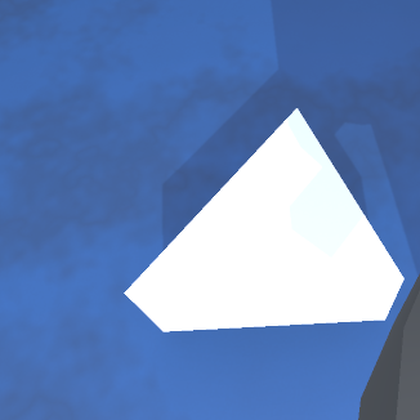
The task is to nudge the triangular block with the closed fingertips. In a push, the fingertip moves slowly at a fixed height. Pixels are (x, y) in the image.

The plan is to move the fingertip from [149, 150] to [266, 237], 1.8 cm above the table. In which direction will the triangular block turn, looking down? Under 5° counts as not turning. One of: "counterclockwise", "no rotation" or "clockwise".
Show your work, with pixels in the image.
In the image, it goes mostly right.
The center of mass is at [281, 246].
The push's line passes through the center of mass.
Pushing right, through the center of mass, slides it with almost no turn.
Answer: no rotation
